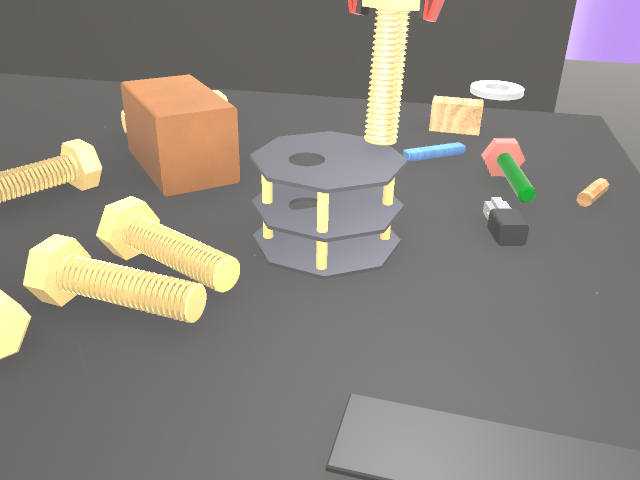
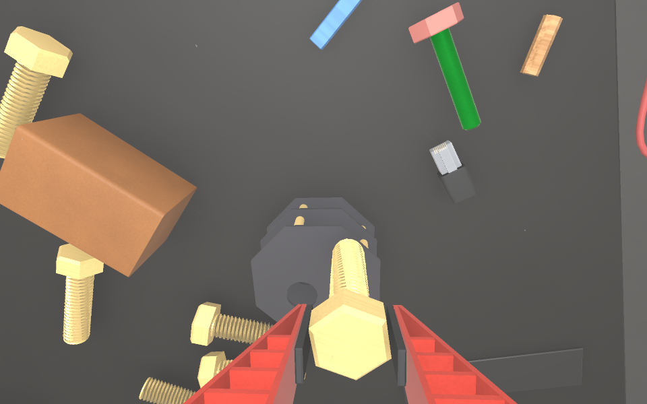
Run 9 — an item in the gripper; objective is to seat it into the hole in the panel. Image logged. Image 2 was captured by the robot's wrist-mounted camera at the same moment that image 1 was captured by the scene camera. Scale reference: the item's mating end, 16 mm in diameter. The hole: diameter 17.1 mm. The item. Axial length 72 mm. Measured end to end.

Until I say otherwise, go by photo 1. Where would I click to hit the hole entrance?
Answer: (306, 159)
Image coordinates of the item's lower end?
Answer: (380, 141)
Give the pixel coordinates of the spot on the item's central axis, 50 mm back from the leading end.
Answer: (390, 31)
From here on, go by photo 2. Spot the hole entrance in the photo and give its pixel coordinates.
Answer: (302, 295)
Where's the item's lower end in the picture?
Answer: (348, 252)
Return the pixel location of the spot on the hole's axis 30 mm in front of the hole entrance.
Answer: (294, 333)
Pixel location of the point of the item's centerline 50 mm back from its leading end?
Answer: (349, 308)
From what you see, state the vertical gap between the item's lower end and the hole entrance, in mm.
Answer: 4.1 mm
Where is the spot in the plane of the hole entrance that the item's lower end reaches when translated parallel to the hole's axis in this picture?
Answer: (348, 248)
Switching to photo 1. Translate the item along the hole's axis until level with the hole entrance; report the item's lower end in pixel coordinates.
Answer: (379, 149)
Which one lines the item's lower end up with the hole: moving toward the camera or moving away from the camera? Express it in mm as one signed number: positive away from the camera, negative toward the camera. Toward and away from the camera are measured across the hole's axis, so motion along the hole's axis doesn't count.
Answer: -16.6
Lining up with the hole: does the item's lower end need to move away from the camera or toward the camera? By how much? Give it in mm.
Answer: toward, 16.6 mm
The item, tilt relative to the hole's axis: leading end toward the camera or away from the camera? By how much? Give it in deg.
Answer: toward, 4°
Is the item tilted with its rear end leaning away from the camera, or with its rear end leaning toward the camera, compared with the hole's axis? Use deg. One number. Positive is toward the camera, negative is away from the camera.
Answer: -4
